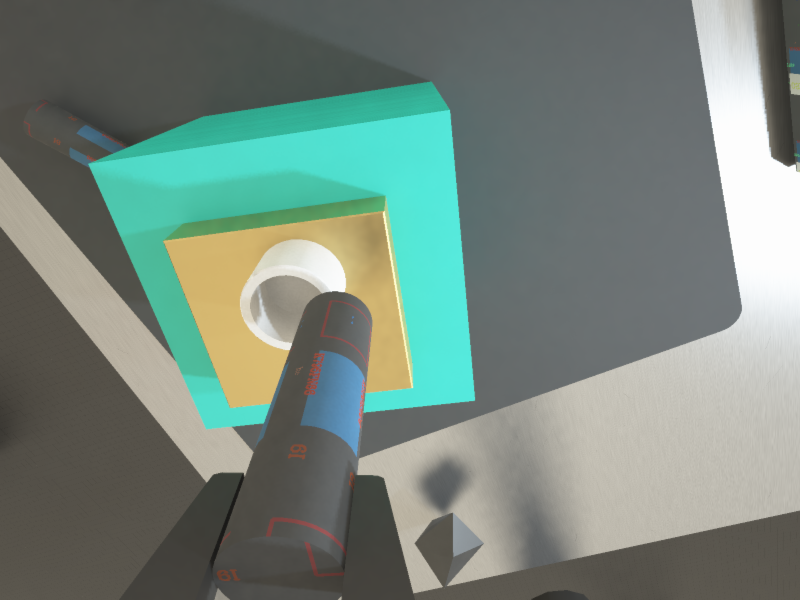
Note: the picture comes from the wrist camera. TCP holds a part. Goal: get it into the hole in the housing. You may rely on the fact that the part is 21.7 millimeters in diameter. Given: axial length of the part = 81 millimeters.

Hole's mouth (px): (289, 310)
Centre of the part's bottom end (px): (337, 322)
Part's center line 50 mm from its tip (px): (310, 440)
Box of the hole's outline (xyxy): [250, 275, 328, 343]
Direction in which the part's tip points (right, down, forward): [0.00, -0.48, 0.88]
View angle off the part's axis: 32°
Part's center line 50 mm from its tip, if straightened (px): (311, 440)
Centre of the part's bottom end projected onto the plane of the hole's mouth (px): (339, 310)
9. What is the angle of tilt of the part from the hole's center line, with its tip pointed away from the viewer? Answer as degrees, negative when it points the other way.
0
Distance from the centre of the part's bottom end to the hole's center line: 16 mm
